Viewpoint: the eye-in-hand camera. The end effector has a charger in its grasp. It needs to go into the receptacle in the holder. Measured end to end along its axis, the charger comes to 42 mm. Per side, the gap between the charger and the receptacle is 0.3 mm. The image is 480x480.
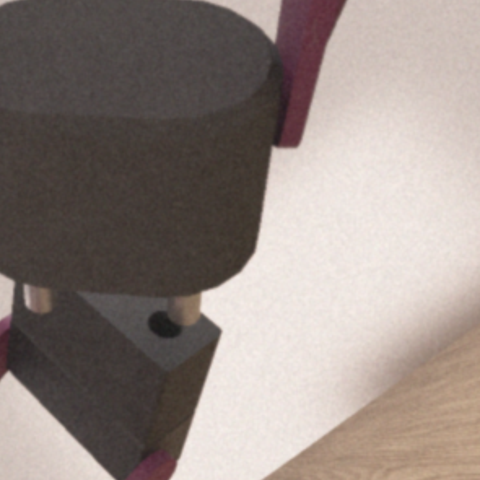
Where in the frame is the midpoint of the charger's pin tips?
(111, 308)
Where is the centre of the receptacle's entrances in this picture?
(116, 282)
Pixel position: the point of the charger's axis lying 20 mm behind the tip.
(110, 204)
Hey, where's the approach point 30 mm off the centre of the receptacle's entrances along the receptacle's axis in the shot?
(150, 113)
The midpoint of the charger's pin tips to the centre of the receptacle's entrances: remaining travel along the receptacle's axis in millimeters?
1.6 mm
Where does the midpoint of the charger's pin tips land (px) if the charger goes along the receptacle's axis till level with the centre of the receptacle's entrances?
(110, 316)
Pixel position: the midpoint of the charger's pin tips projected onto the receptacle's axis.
(117, 274)
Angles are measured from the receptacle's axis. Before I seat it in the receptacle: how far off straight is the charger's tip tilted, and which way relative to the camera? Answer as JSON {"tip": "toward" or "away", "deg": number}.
{"tip": "away", "deg": 4}
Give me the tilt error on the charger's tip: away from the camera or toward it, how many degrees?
Away from the camera, 4°
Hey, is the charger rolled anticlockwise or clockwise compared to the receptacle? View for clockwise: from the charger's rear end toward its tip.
Anticlockwise
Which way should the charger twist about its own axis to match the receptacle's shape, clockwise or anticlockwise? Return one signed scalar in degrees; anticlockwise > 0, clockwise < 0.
-40
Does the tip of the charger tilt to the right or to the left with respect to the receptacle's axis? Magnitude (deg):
8 deg right
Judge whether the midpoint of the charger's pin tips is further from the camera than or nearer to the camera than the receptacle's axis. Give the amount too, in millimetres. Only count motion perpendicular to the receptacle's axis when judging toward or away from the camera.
6.4 mm nearer
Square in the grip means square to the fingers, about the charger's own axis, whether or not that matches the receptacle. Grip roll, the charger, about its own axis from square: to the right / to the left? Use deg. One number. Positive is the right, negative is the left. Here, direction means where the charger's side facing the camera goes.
-5
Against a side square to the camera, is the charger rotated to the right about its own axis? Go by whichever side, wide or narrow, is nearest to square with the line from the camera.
No
